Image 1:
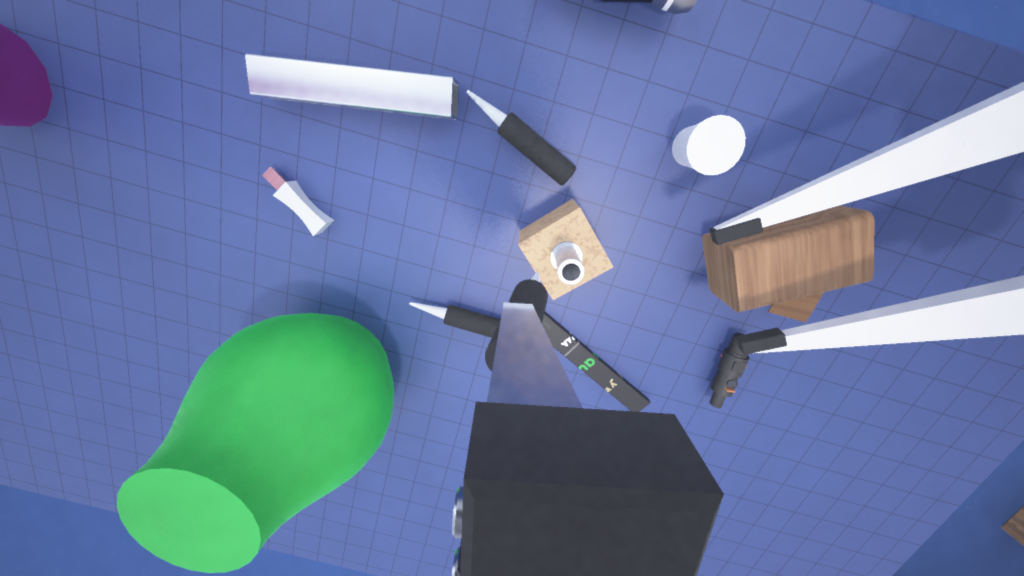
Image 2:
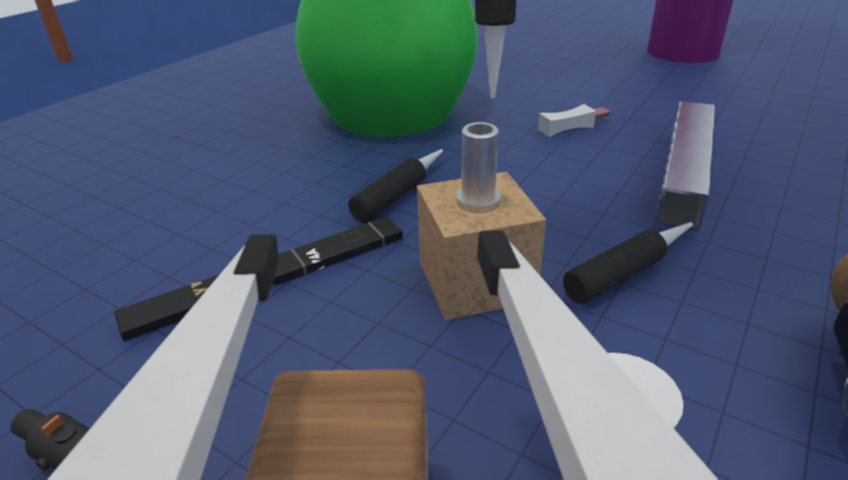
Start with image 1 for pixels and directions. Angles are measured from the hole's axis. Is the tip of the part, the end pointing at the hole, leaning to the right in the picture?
Yes
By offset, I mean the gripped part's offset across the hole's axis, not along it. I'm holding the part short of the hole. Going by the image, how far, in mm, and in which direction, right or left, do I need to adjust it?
16 mm, right
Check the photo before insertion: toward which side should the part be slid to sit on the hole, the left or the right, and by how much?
The right, 16 mm
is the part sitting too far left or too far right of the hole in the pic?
too far left
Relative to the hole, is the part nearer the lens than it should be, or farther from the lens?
Nearer
